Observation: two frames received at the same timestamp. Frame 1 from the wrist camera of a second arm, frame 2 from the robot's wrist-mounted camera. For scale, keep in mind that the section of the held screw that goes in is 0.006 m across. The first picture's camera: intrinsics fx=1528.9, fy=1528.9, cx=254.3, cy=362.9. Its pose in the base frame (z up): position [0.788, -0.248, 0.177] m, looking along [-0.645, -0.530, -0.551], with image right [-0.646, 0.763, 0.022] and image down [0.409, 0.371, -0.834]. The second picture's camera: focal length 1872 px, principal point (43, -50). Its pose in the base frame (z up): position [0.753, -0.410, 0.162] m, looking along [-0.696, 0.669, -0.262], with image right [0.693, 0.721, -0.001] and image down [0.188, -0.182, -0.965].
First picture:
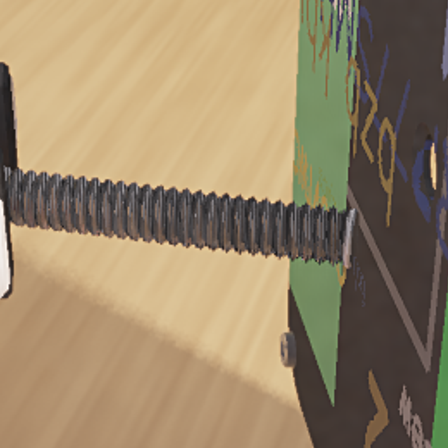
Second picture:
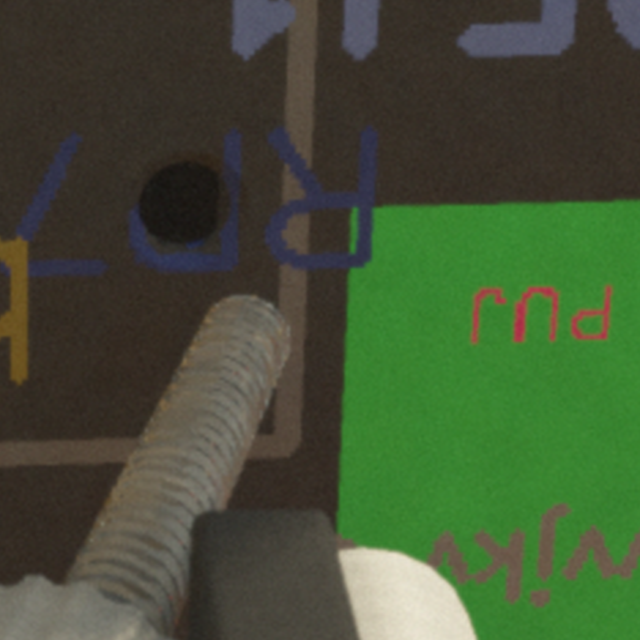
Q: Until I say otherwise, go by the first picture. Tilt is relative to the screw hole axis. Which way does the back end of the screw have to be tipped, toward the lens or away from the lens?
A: Toward the lens

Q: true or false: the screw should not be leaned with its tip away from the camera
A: false

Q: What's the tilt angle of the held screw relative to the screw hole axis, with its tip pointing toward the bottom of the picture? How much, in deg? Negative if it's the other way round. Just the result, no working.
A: 10
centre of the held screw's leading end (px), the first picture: (354, 238)
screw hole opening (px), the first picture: (423, 166)
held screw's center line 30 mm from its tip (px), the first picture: (57, 202)
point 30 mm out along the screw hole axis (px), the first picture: (114, 183)
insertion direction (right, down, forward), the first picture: [0.99, -0.07, 0.14]
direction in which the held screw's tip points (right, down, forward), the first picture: [0.98, 0.13, -0.16]
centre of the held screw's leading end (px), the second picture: (247, 334)
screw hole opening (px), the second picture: (186, 210)
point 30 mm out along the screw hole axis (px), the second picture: (261, 435)
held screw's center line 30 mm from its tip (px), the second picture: (124, 594)
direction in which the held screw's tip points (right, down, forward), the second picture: [0.31, -0.25, 0.92]
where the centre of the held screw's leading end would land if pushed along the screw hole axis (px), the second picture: (230, 286)
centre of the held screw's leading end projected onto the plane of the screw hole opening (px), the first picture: (426, 234)
